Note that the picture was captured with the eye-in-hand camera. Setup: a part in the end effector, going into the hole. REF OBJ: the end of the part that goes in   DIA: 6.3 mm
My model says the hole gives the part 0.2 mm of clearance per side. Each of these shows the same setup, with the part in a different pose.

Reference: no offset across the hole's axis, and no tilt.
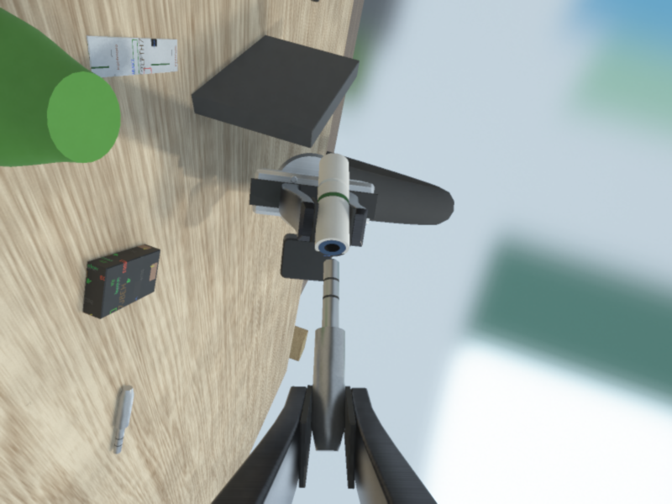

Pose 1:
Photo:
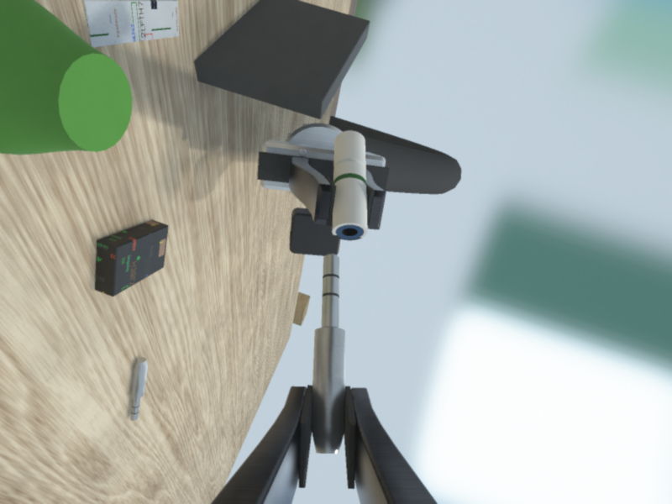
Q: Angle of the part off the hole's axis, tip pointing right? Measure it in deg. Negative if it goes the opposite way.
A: 0
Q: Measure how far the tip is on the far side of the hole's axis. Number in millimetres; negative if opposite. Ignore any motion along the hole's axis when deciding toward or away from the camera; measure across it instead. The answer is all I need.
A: -1
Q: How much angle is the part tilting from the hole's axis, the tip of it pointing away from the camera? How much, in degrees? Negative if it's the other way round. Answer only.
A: 0
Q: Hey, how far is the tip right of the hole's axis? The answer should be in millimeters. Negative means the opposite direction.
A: -7
